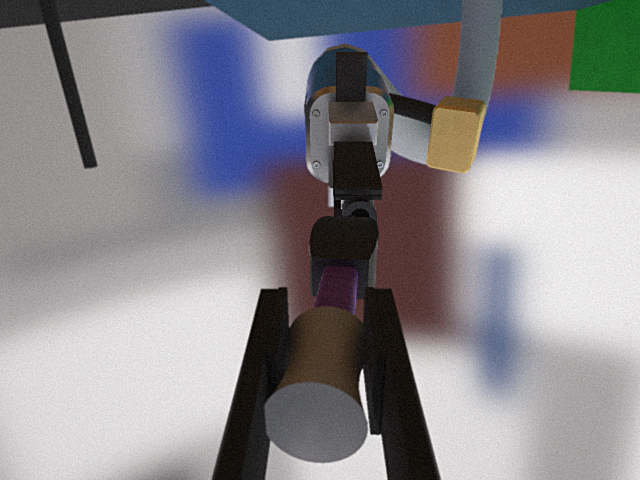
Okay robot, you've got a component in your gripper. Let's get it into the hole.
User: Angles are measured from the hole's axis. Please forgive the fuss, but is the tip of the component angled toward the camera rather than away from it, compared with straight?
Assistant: No

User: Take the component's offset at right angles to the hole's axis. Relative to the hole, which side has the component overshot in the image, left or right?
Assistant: Left

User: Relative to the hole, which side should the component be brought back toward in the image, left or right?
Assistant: Right

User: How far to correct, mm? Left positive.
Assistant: -5 mm

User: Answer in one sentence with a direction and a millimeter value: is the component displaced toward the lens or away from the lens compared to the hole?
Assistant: It is displaced 9 mm toward the lens.

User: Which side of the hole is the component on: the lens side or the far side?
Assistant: the lens side

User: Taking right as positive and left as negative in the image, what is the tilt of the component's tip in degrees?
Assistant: 6°

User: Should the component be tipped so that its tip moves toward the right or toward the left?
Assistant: Its tip should move toward the left.

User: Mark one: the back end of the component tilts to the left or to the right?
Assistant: left
